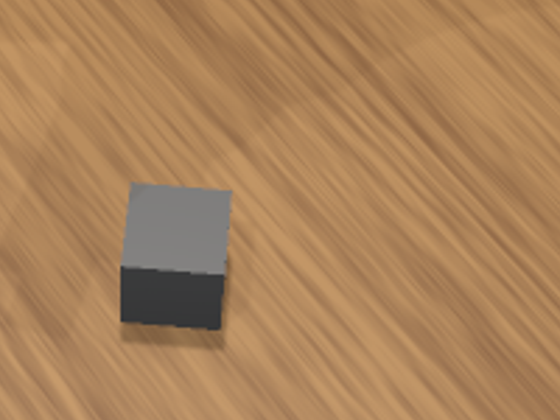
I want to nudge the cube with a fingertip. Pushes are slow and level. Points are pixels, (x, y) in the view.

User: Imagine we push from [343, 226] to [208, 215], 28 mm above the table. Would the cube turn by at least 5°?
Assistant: Yes.
